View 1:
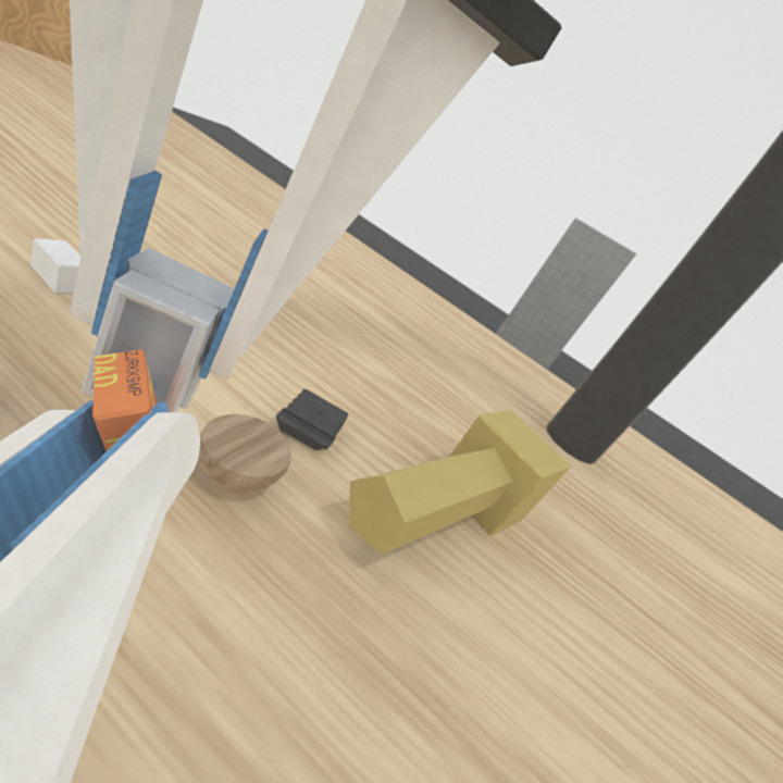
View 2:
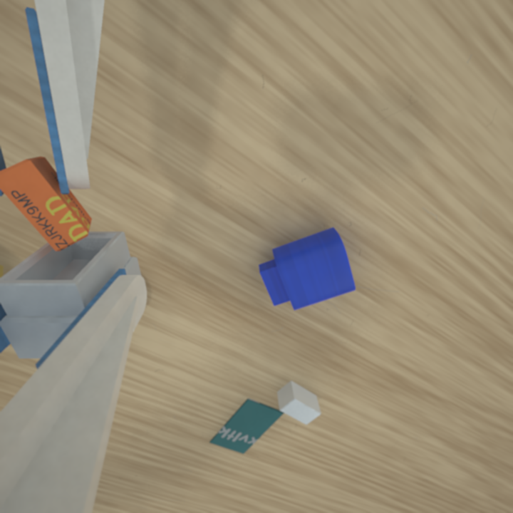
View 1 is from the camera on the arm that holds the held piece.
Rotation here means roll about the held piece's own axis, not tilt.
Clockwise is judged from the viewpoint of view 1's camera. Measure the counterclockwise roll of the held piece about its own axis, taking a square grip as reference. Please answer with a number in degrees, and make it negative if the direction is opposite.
-6
